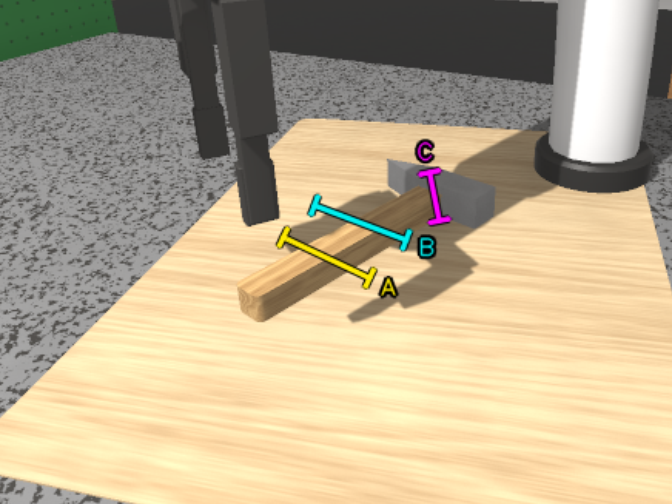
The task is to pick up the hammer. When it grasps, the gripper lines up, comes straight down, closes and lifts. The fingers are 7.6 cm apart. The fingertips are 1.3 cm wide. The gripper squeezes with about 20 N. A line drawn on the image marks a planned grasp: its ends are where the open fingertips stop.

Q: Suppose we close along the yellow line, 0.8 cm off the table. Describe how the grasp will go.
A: It swings in the fingers, since they grip too far from its center of mass.
